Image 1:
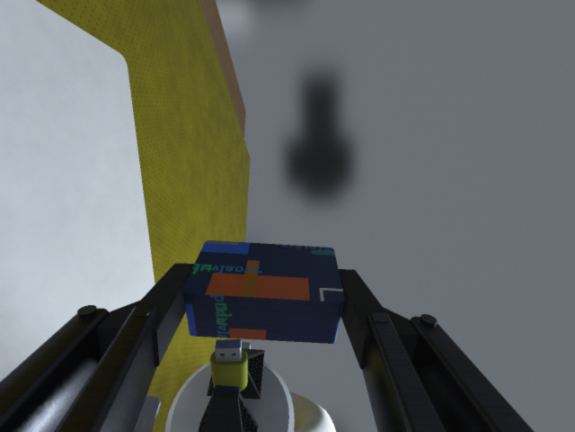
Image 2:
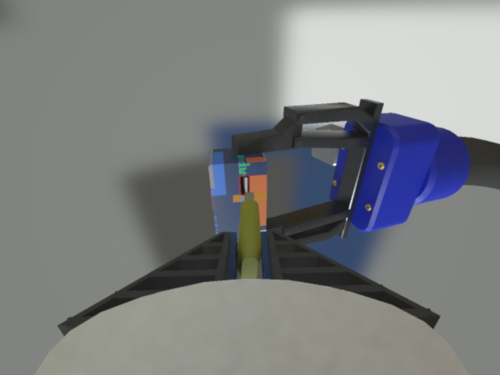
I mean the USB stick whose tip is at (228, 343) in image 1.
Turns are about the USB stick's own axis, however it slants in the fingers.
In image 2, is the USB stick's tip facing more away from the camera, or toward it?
away

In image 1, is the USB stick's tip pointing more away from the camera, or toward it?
toward

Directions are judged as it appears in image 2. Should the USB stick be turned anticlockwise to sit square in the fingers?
yes
